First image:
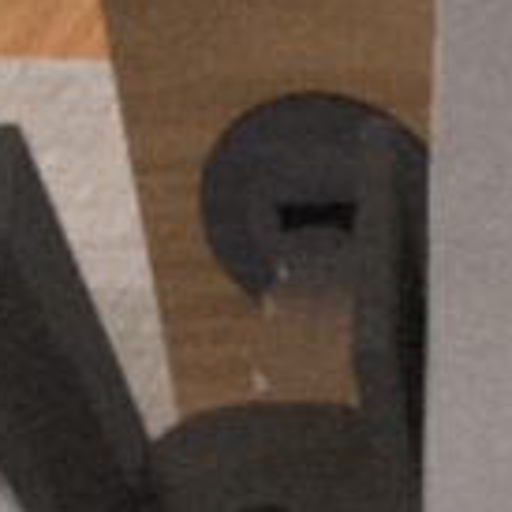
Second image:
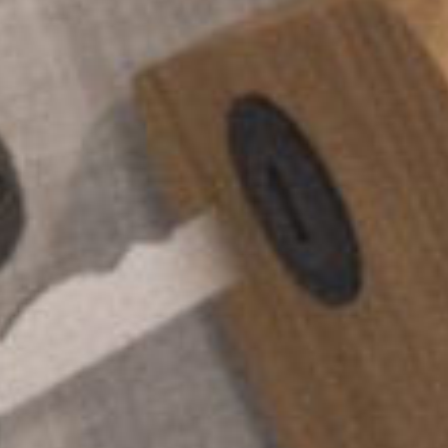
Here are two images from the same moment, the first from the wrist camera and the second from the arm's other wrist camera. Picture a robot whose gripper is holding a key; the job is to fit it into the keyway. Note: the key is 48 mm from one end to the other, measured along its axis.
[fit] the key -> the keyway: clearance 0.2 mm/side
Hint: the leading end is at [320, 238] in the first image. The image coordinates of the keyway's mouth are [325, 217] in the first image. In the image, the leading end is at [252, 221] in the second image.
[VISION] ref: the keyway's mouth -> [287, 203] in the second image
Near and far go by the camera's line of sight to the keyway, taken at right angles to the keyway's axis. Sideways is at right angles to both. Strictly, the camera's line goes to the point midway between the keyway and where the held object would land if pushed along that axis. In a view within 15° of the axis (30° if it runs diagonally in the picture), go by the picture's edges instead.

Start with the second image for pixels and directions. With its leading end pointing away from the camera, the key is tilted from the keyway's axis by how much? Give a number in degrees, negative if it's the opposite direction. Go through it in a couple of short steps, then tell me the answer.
Leading end at [252, 221]
20 mm back along its center line: [66, 324]
If it were straight, that would be at [66, 323]
The difference has a component of 0.2 px away from the camera
At about 2.4 px/mm, that's 0.2 / 2.4 = 0.1 mm
Its back end leans asin(0.1 / 20) = 0° that way
Final answer: 0
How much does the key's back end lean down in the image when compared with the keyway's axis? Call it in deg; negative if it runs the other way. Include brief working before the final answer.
Leading end at [252, 221]
20 mm back along its center line: [66, 324]
If it were straight, that would be at [66, 323]
The difference has a component of 0.9 px down in the image
At about 11.15 px/mm, that's 0.9 / 11.15 = 0.1 mm
Its back end leans asin(0.1 / 20) = 0° that way
Final answer: 0
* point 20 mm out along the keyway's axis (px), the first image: [303, 330]
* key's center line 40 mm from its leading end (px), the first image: [272, 505]
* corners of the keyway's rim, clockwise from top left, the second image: [263, 163], [273, 162], [310, 243], [300, 243]
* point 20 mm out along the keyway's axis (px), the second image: [104, 303]
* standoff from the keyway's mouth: 3.8 mm
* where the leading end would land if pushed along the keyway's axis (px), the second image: [286, 202]
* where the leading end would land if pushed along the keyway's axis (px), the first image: [324, 218]
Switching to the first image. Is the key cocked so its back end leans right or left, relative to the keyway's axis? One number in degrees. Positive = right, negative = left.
0
